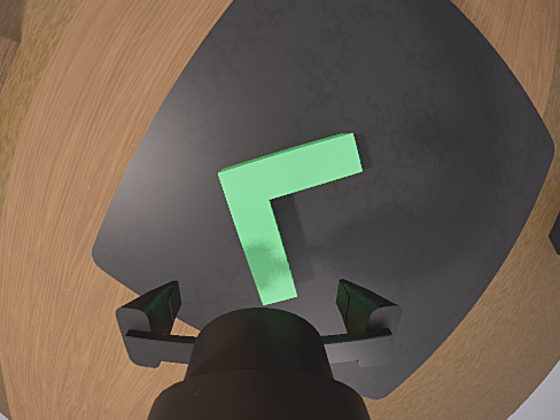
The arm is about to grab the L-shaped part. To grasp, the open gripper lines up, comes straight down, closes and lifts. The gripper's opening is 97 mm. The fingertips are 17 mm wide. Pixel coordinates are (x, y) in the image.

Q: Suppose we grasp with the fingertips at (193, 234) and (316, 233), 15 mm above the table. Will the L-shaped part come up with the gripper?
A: Yes
